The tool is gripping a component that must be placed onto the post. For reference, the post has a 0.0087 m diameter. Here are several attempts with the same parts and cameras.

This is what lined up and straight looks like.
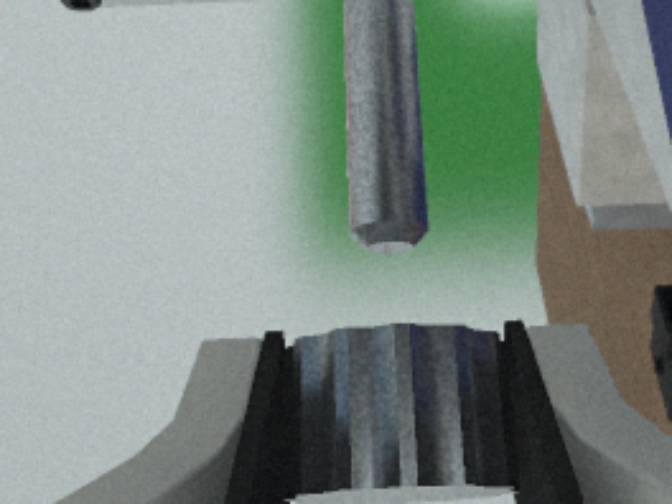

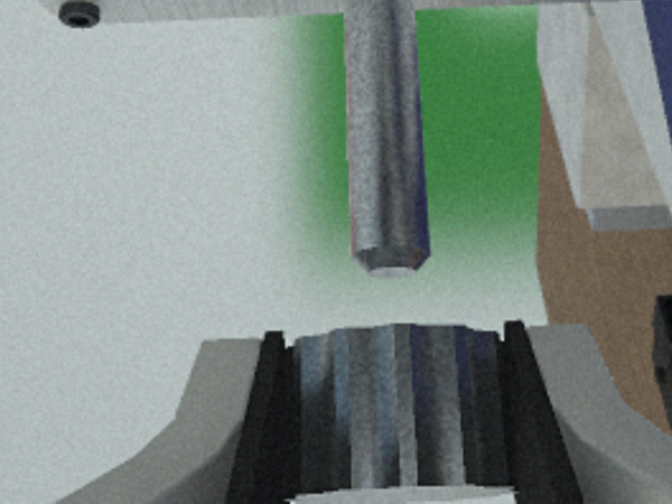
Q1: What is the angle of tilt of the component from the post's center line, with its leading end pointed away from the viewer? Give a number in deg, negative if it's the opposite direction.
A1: 0

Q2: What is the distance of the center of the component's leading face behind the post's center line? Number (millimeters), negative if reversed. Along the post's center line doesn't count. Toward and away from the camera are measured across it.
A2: 0.1

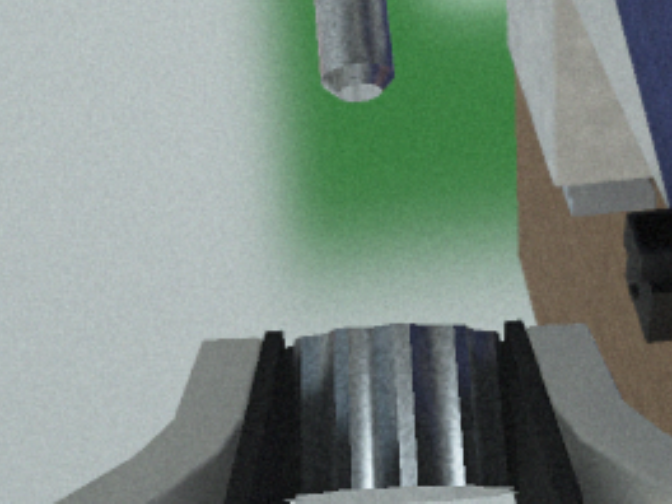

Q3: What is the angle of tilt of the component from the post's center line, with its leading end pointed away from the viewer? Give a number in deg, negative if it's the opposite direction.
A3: 0

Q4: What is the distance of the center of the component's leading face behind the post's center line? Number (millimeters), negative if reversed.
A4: 2.3

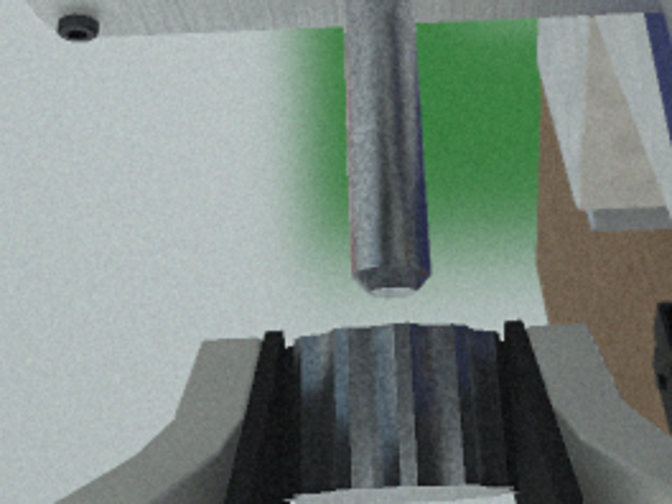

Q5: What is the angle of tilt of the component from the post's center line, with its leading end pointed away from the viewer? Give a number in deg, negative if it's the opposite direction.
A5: 0

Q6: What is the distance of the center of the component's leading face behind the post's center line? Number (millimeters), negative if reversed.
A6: 0.0

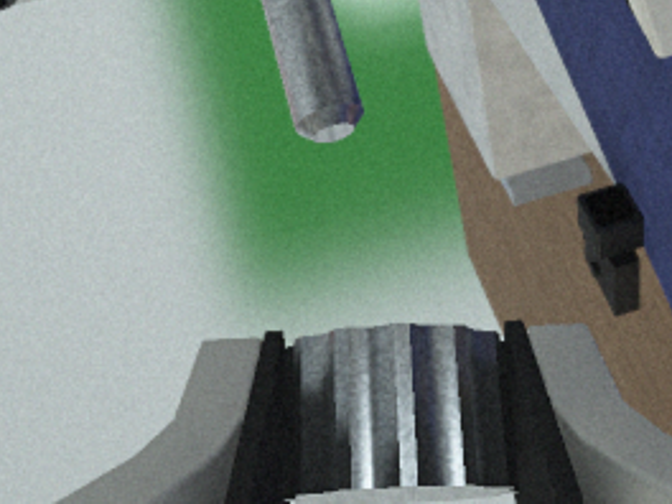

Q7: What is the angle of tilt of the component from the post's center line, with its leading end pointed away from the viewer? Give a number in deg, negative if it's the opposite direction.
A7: 0

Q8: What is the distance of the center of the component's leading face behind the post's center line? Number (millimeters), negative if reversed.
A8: -5.4

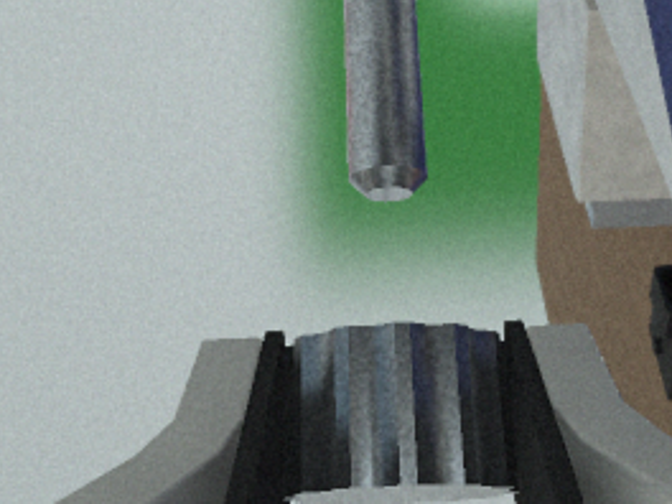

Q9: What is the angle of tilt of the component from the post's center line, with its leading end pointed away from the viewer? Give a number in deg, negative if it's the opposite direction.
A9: 0

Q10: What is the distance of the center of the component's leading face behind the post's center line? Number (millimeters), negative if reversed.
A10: 2.8

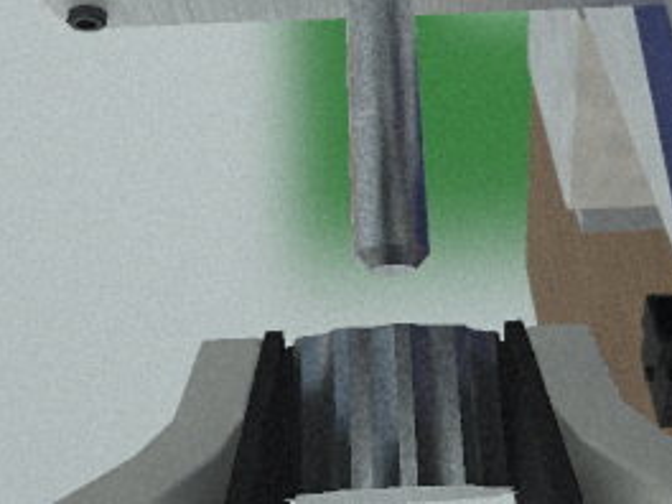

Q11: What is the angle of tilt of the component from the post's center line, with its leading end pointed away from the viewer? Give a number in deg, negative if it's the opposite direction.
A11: 0

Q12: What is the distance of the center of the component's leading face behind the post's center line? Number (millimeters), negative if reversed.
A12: -4.1

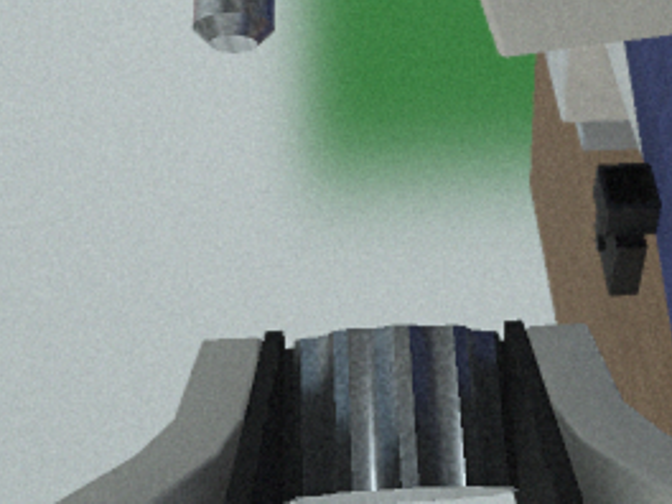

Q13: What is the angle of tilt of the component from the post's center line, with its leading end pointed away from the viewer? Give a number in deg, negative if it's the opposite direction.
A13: 3

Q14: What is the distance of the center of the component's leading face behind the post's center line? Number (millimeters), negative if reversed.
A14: 12.9
